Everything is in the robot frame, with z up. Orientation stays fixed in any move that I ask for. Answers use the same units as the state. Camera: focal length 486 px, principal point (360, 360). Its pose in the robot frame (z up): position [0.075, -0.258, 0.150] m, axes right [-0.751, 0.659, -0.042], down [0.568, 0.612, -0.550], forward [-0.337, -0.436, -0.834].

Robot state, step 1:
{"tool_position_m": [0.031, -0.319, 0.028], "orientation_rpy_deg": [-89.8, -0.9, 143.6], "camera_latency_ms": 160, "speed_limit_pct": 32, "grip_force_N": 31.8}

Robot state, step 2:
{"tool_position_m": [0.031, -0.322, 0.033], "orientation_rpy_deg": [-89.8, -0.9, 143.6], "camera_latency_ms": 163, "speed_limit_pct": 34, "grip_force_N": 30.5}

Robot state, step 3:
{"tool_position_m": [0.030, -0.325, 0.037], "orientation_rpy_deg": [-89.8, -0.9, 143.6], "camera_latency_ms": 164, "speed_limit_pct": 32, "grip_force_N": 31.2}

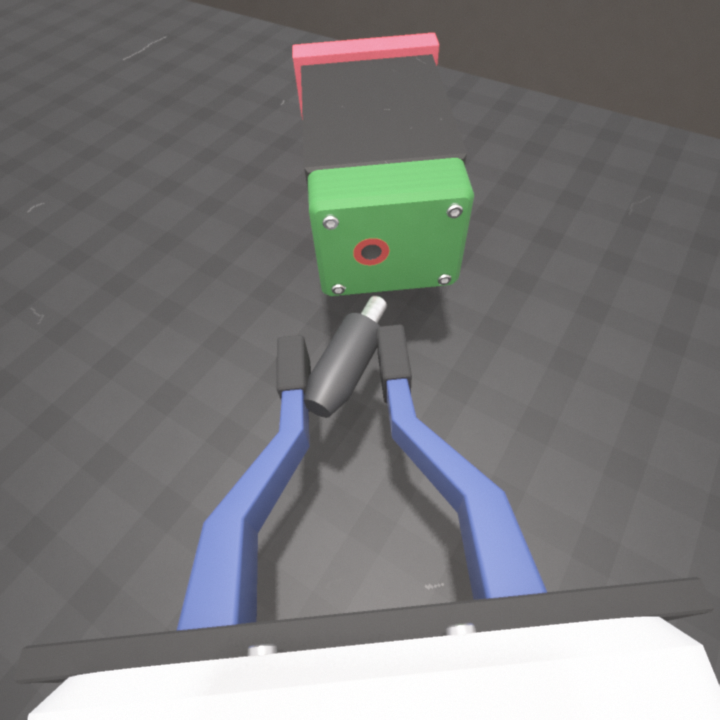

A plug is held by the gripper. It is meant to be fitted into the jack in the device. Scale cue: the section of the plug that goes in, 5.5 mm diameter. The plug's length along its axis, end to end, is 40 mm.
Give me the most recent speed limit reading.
32%
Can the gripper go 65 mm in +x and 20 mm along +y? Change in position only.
[0.065, 0.020, 0.000]
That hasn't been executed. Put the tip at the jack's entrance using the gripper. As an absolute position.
[0.024, -0.335, 0.046]
